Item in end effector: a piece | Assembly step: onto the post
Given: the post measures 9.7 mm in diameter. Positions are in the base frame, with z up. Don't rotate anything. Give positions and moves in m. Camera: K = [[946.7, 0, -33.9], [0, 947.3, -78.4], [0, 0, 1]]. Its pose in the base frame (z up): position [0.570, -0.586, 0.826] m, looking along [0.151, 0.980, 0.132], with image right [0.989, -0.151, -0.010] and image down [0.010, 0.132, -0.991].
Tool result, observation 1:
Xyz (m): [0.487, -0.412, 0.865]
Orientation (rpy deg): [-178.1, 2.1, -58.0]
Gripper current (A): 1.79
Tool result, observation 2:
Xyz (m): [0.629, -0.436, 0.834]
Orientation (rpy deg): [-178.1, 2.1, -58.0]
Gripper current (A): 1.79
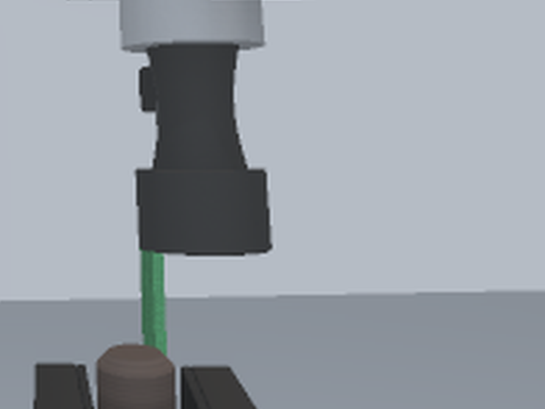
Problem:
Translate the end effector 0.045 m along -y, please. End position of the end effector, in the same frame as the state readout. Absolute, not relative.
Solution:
[0.629, -0.481, 0.834]
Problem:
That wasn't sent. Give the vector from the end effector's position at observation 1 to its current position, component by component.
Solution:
[0.142, -0.024, -0.031]
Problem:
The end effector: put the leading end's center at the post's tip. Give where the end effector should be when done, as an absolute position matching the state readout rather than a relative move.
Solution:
[0.609, -0.461, 0.827]
